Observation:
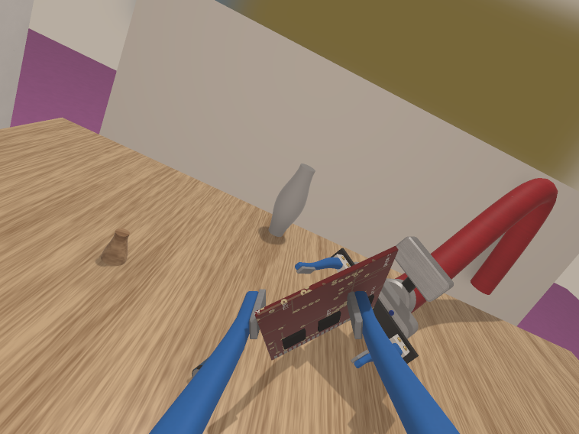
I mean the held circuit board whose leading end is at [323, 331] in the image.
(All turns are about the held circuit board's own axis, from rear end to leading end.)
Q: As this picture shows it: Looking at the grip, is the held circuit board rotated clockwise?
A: no
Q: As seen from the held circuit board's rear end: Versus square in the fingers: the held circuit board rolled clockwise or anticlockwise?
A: anticlockwise
